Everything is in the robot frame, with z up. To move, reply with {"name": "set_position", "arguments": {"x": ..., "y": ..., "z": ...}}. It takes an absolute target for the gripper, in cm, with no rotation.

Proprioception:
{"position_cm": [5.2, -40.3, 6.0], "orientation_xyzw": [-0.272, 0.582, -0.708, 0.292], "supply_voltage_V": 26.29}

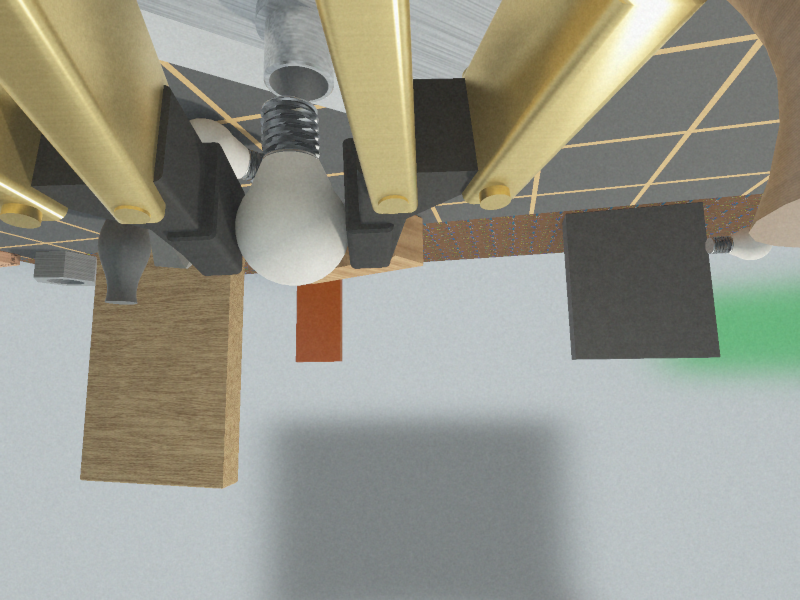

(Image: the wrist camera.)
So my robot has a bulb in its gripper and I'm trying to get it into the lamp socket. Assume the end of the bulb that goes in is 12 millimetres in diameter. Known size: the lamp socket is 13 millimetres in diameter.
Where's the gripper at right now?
[5.2, -40.3, 6.0]

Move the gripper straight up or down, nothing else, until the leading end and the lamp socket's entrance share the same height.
{"name": "set_position", "arguments": {"x": 5.2, "y": -40.3, "z": 5.1}}

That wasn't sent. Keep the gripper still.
{"name": "set_position", "arguments": {"x": 5.2, "y": -40.3, "z": 6.0}}

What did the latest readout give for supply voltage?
26.29 V
